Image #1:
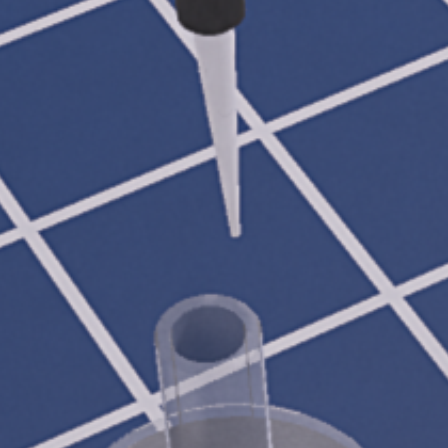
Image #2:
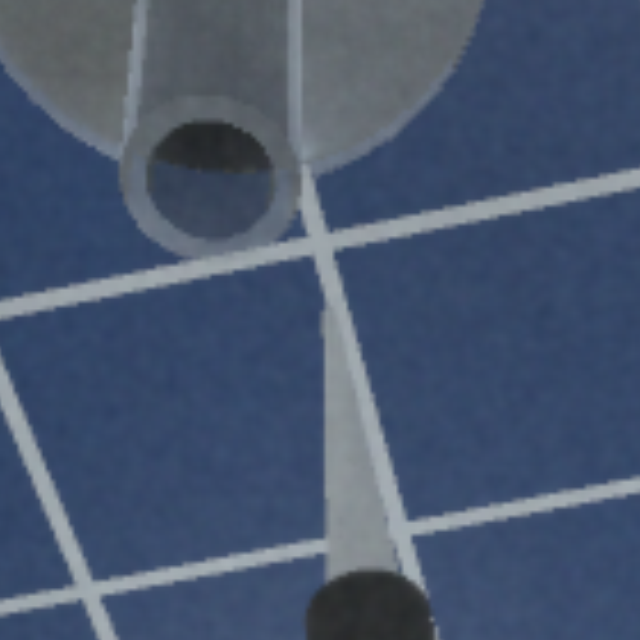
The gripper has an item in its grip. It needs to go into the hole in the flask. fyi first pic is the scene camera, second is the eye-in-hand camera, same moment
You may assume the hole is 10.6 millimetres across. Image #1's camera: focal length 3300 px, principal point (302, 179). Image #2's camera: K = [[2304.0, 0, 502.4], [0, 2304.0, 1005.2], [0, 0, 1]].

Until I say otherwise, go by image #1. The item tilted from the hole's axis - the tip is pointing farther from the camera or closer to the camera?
closer
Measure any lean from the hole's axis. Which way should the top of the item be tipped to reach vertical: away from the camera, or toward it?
toward
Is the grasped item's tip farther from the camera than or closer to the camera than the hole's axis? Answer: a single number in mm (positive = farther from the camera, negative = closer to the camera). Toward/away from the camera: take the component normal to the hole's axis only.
11
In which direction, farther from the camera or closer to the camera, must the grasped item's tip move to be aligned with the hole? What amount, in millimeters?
11 mm closer
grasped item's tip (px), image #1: (235, 234)
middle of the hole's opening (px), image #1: (208, 334)
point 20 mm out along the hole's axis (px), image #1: (197, 233)
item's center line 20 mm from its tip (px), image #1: (223, 125)
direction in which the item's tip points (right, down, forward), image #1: [0.07, 0.74, 0.67]
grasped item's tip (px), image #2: (330, 312)
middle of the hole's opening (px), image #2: (210, 181)
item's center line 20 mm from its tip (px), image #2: (348, 457)
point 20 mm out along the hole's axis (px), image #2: (204, 317)
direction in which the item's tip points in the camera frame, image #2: [-0.12, -0.75, 0.65]
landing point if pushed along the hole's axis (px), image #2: (329, 259)
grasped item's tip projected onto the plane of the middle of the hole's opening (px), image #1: (239, 274)
